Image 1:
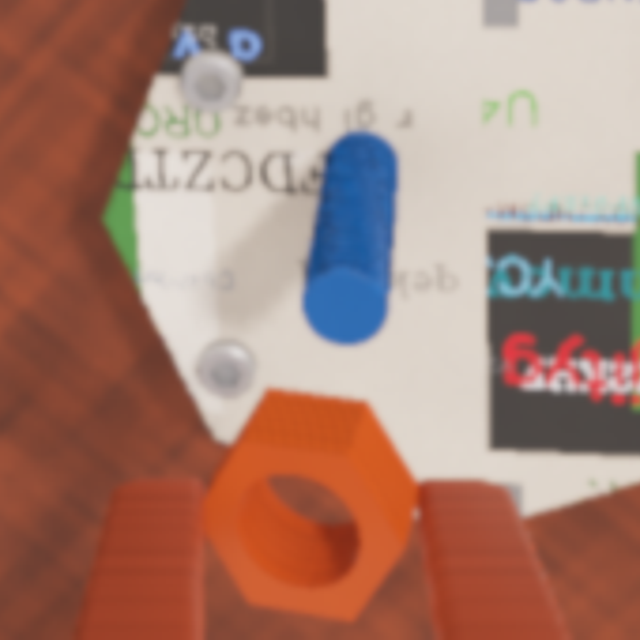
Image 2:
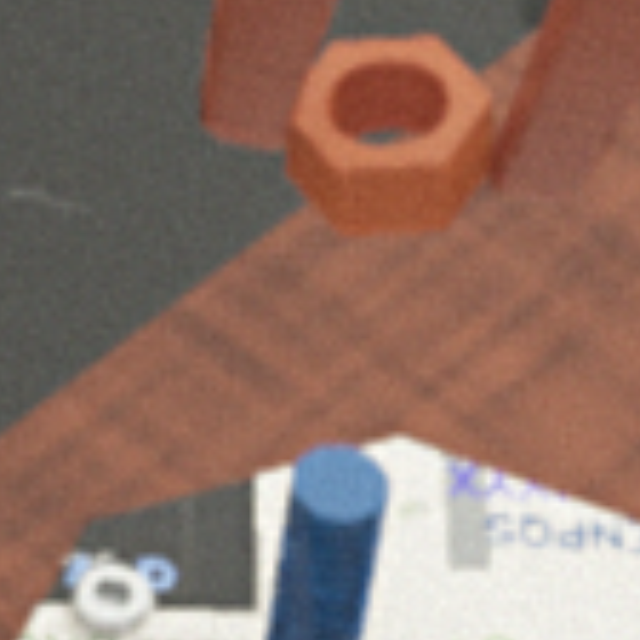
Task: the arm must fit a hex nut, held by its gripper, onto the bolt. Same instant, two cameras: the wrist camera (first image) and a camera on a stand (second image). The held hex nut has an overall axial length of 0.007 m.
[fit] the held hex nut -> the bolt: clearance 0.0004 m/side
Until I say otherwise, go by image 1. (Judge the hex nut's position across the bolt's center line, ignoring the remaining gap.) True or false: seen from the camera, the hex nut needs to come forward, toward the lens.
False
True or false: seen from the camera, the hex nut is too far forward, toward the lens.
True
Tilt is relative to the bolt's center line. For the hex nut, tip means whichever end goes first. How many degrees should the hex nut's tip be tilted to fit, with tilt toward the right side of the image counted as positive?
-9°
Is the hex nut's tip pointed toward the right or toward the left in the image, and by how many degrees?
Toward the right, 9°
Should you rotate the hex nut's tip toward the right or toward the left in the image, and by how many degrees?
Toward the left, 9°
